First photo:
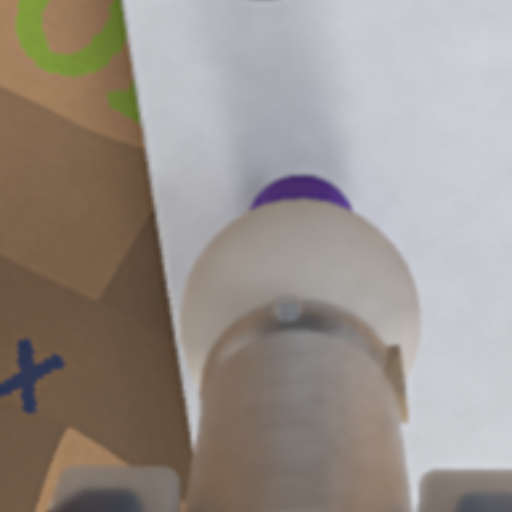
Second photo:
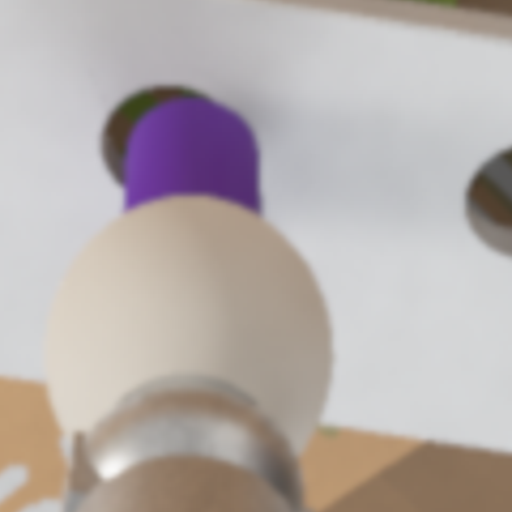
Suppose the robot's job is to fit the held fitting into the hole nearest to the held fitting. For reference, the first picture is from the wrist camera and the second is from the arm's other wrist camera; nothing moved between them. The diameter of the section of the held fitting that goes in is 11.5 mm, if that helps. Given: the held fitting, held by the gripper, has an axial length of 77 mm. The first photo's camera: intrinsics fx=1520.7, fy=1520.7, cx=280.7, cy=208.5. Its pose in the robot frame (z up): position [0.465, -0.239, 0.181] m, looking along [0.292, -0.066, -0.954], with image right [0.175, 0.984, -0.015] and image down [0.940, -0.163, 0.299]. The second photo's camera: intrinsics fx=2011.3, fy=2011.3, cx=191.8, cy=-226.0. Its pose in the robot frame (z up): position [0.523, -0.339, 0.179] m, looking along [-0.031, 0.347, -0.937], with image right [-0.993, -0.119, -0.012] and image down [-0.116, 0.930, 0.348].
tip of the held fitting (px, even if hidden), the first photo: [301, 224]
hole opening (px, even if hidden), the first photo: [301, 243]
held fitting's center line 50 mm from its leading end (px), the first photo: [299, 431]
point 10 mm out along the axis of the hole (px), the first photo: [301, 275]
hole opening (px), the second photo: [168, 145]
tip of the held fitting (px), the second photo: [193, 153]
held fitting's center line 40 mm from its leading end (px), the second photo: [186, 462]
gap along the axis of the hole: 0.4 mm
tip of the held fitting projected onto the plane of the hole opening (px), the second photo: [193, 151]
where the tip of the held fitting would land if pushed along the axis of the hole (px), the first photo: [301, 223]

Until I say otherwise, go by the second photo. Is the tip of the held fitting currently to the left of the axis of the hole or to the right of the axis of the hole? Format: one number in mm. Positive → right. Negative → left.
2.2

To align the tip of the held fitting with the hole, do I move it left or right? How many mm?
left, 2.2 mm
